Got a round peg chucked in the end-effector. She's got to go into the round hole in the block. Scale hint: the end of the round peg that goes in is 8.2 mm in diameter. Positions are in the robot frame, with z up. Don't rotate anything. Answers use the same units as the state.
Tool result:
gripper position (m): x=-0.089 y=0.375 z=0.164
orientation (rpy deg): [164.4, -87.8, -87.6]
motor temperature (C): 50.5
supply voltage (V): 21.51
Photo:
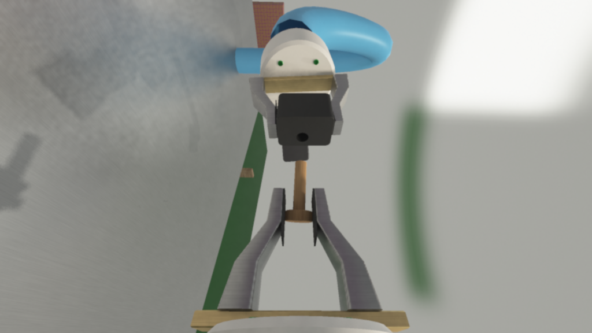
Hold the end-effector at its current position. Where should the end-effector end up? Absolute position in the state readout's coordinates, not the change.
x=-0.089 y=0.375 z=0.164
